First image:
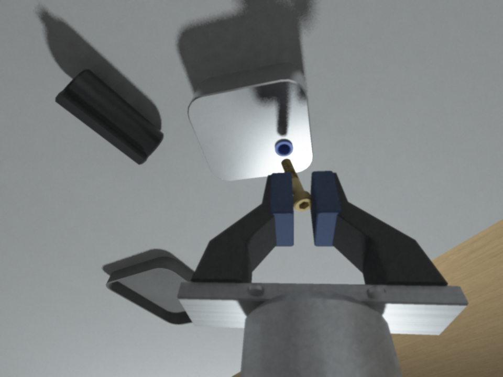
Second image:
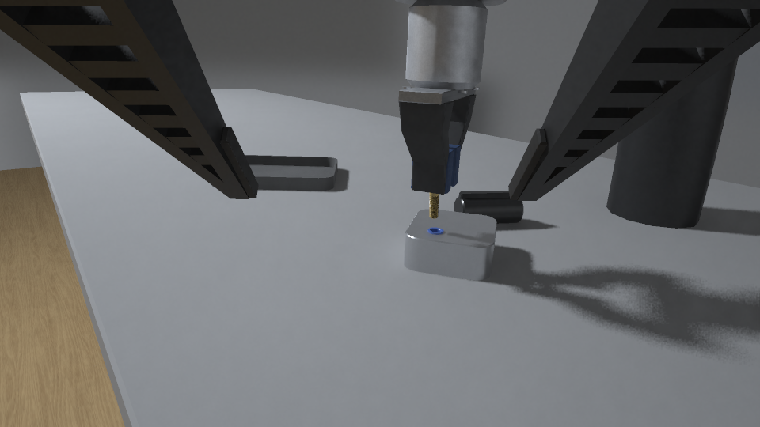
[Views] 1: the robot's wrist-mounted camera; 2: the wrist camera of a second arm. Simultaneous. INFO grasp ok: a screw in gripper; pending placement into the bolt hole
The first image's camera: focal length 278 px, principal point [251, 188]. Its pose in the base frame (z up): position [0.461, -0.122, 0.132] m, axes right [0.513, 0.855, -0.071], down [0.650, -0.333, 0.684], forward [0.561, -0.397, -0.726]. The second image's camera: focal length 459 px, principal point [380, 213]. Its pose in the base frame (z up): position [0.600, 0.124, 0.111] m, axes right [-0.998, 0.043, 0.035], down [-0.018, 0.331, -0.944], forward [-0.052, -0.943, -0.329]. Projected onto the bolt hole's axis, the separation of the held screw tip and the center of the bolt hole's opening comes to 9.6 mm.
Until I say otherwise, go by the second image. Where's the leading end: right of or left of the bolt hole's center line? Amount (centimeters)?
Left, 0.20 cm
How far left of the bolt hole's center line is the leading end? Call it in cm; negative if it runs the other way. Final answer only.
0.20
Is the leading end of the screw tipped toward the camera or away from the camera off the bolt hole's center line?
Away
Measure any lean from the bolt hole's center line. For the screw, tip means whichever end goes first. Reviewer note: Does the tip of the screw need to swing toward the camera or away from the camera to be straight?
The tip needs to swing 12.8° toward the camera.
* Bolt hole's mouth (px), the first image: [284, 149]
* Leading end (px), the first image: [285, 162]
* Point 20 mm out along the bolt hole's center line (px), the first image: [284, 171]
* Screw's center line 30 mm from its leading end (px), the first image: [301, 199]
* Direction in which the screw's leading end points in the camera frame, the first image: [-0.16, -0.66, 0.74]
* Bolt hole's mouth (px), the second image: [435, 230]
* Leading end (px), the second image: [433, 216]
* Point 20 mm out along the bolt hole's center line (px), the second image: [438, 201]
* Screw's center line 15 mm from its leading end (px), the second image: [434, 197]
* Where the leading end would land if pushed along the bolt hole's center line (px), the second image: [432, 230]
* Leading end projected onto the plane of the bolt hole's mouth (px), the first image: [285, 152]
